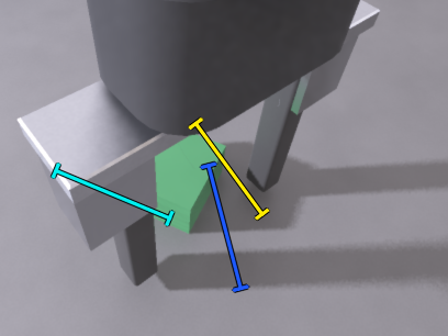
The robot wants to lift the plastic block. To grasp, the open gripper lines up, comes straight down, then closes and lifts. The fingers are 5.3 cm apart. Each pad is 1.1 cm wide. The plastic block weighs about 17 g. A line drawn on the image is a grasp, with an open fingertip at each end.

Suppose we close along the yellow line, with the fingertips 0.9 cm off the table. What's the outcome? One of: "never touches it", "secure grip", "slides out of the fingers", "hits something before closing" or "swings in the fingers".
slides out of the fingers
